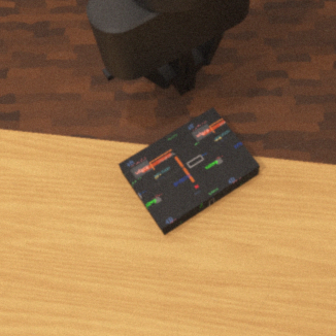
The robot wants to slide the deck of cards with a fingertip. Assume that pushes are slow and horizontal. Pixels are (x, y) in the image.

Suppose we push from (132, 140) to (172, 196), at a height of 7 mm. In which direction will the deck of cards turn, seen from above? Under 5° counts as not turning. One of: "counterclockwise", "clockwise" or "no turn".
counterclockwise
